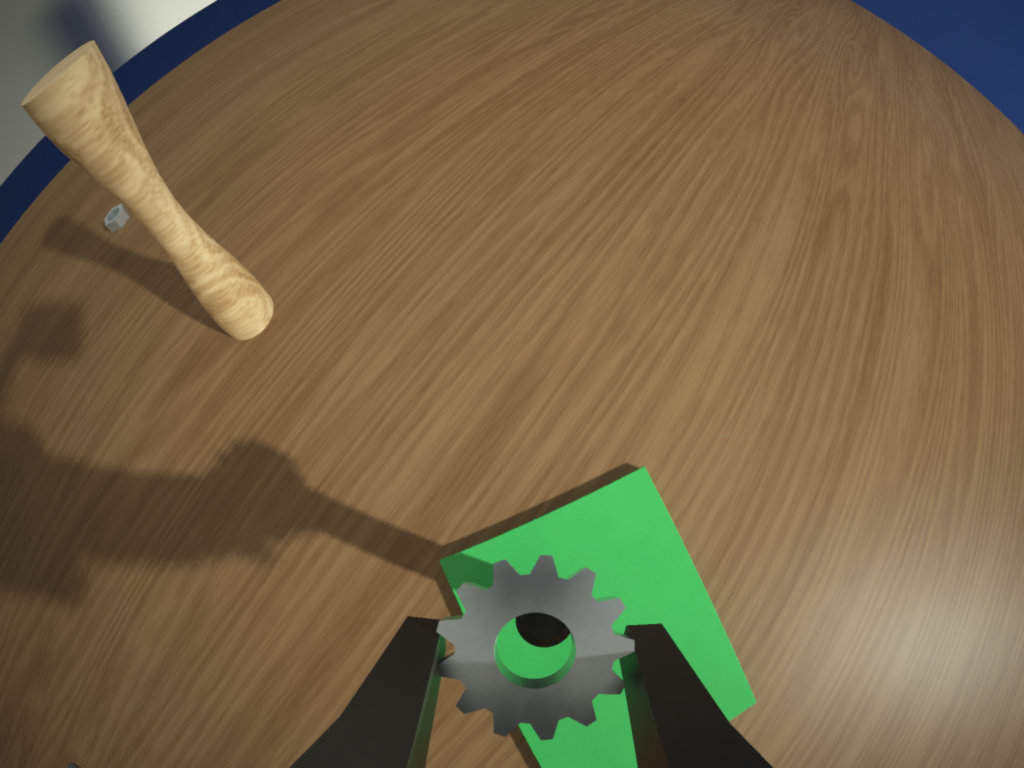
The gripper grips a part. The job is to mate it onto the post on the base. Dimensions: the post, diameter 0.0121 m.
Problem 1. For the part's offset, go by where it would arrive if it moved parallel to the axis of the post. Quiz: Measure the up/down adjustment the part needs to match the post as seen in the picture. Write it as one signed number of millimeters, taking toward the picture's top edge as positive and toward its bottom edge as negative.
+4 mm
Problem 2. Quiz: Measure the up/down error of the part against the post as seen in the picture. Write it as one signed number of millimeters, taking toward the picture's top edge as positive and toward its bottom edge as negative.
-4 mm
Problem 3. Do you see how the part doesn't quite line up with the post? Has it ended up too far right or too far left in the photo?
It's ended up too far left.
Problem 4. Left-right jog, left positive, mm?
-2 mm
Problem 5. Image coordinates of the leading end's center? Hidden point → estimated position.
[534, 644]
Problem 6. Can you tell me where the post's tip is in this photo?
[545, 621]
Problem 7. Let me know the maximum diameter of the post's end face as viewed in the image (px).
40 px
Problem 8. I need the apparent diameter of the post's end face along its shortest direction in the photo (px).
38 px
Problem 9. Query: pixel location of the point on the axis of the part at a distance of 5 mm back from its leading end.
[534, 648]
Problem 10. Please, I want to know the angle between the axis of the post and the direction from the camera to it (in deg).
9.1°
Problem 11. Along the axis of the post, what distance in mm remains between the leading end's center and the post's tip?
Can't tell exactly when looking along the axis: roughly 0 to 10 mm. A look from the side would settle it.
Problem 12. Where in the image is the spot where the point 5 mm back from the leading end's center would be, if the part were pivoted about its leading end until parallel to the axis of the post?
[535, 649]
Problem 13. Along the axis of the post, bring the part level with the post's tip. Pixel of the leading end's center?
[533, 640]
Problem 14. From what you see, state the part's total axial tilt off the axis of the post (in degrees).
2.3°
